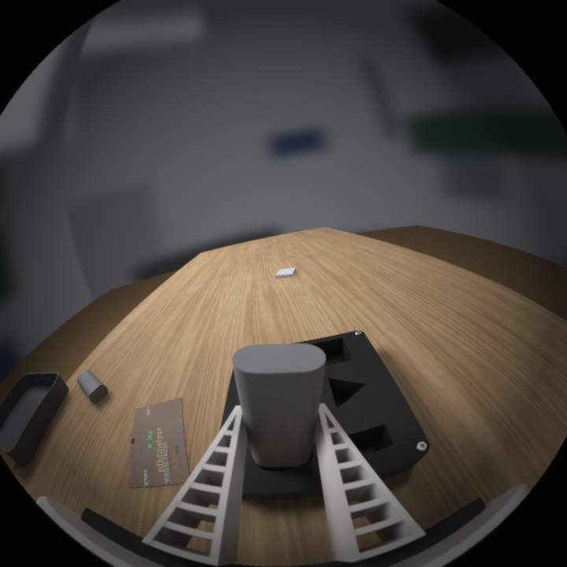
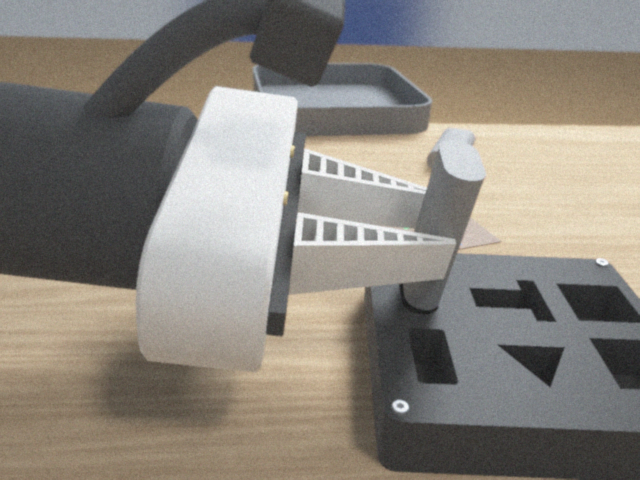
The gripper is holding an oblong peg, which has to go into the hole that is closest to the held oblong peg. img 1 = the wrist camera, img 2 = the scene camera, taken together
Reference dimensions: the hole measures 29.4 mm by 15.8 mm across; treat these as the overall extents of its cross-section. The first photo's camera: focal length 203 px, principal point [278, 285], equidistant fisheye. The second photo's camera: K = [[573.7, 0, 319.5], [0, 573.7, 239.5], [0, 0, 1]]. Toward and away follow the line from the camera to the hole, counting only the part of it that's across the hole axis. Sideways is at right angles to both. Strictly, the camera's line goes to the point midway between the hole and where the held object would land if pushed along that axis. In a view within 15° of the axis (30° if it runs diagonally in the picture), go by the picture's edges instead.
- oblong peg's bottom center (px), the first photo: [281, 454]
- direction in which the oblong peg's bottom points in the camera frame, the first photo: [0.02, 0.96, 0.26]
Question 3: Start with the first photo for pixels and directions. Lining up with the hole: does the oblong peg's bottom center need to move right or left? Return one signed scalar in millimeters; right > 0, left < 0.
1
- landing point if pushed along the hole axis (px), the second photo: [419, 293]
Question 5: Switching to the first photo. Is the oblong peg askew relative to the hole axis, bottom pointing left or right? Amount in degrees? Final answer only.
10.7 degrees left
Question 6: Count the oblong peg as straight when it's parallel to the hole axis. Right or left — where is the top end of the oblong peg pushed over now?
It is pushed over to the right.
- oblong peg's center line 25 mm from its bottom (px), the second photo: [434, 242]
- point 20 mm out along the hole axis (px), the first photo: [277, 443]
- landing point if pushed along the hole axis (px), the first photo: [282, 456]
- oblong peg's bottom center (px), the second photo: [420, 286]
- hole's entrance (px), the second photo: [418, 294]
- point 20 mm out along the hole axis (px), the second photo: [423, 256]
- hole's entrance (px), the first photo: [284, 457]
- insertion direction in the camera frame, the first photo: [0.18, 0.92, 0.35]
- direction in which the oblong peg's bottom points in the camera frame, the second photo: [-0.13, 0.78, 0.62]
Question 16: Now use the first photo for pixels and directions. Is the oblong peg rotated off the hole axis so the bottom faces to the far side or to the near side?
near side
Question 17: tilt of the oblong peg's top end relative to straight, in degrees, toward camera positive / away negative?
-1.8°
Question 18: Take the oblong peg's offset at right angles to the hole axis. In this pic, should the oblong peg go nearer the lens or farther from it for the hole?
Nearer
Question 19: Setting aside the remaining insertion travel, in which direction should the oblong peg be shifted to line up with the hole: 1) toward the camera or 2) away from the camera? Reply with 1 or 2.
1
